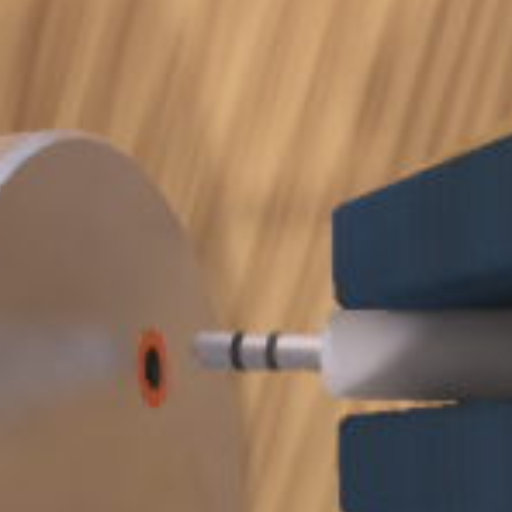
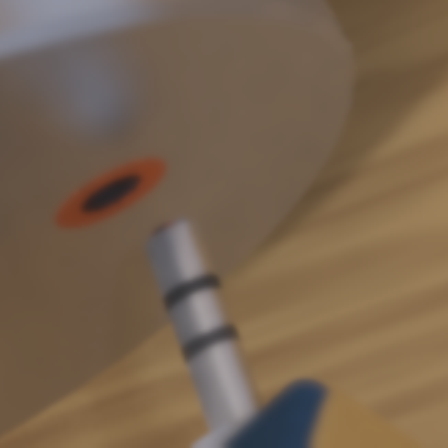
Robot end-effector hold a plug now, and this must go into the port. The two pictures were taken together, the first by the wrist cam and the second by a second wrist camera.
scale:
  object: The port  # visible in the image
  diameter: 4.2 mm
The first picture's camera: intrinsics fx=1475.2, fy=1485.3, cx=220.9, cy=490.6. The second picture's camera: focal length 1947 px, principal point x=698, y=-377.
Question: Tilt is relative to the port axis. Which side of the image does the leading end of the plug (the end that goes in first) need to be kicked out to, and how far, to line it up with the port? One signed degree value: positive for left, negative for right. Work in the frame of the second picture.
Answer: 6°
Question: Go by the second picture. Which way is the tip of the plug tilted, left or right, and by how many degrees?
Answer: Right, 6 degrees
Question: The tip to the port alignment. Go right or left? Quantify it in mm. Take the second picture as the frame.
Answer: left, 2 mm
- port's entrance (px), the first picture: x=152, y=368
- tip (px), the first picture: x=197, y=350
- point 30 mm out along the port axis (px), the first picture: x=467, y=350
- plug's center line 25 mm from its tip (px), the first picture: x=454, y=355
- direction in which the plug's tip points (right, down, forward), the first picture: [-0.91, -0.06, 0.41]
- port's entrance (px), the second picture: x=111, y=193
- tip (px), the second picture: x=168, y=228
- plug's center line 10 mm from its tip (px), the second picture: x=221, y=373
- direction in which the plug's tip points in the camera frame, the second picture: [-0.45, -0.76, 0.46]
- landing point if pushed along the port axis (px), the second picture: x=142, y=176
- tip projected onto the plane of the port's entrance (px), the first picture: x=158, y=352
